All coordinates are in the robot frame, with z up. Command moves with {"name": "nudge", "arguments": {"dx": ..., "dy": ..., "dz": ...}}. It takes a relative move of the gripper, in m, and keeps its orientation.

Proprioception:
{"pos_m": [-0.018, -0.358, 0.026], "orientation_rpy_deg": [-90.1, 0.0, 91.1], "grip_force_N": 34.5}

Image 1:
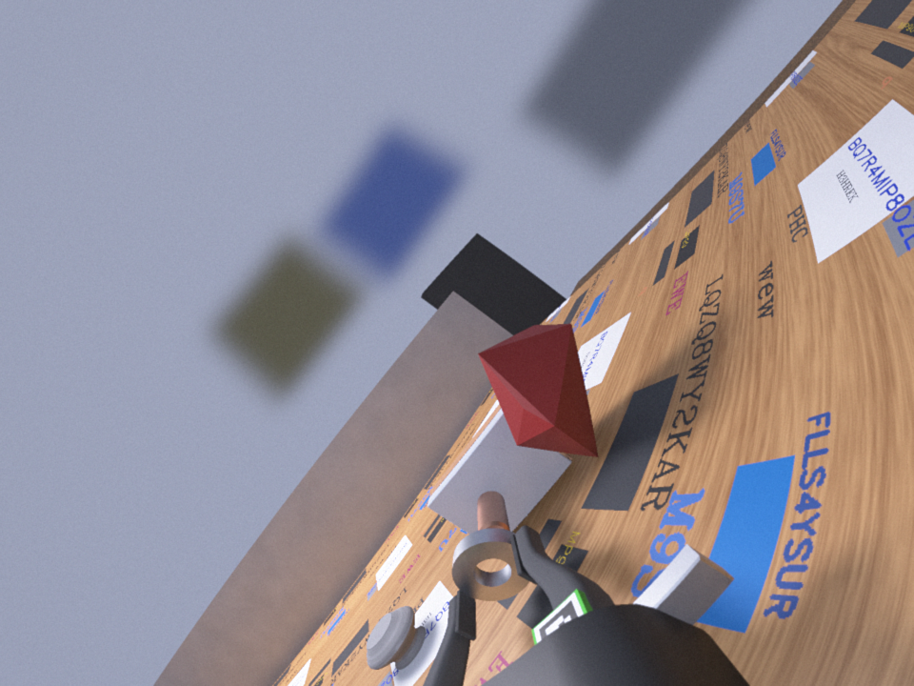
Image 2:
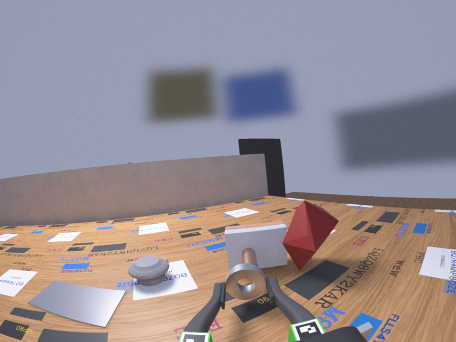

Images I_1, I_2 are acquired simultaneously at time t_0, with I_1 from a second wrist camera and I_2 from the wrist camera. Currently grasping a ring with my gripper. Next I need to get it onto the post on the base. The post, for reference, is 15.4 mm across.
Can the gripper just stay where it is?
{"name": "nudge", "arguments": {"dx": 0.000, "dy": 0.000, "dz": 0.000}}
